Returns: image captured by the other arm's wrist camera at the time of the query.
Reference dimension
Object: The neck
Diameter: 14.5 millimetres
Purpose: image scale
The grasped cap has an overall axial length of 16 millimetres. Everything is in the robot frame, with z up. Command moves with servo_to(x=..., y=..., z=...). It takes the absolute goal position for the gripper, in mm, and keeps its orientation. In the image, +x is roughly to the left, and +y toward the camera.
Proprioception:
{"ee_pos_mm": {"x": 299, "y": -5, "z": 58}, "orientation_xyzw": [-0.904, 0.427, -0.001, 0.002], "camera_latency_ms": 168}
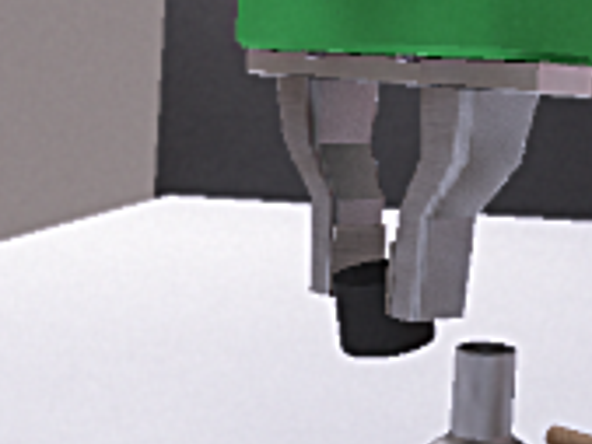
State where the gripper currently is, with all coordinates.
{"x": 299, "y": -5, "z": 58}
